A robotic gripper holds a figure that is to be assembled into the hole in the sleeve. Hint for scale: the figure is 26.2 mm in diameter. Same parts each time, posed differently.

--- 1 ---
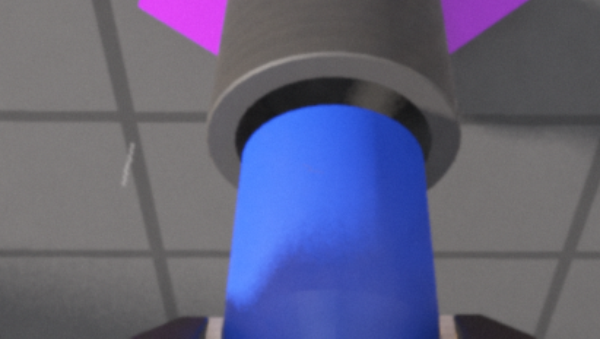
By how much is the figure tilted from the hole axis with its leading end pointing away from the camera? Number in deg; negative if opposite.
0

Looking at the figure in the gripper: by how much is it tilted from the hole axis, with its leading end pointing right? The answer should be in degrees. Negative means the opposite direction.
0
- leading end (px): [332, 163]
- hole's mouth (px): [333, 145]
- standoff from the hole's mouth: 3.3 mm

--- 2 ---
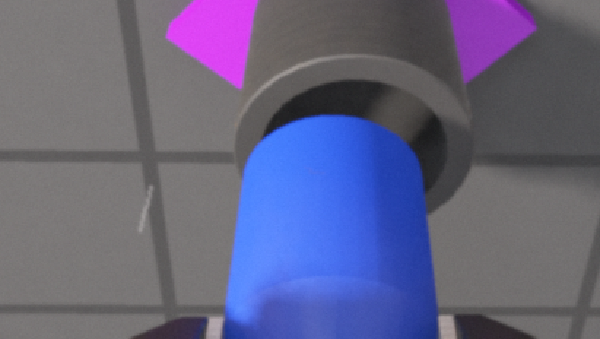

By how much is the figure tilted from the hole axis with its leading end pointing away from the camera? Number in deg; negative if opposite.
0

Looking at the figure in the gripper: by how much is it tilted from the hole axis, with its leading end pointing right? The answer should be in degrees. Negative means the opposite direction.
0
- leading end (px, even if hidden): [333, 181]
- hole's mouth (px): [354, 153]
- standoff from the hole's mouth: 7.0 mm
